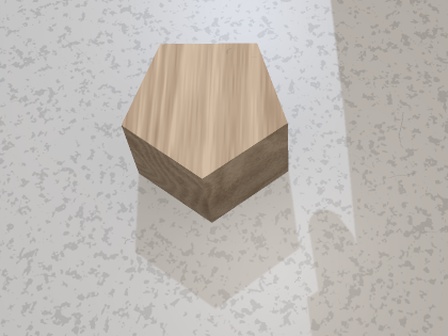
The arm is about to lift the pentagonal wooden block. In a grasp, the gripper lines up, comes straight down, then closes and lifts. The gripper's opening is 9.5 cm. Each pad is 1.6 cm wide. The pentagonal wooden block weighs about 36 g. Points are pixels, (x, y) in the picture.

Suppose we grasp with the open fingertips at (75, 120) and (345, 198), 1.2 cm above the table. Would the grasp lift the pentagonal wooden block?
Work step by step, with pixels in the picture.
Way in: clear.
The fingers overlap it by 2.2 cm from their tips.
Width at the pads: 4.4 cm
Once gripped, the pads press on it about 20° from head-on.
Weight: about 36 g
Center of mass: (210, 126), 0.9 cm horizontally from the middle of where it's gripped
The pads can hold that.
Answer: Yes.
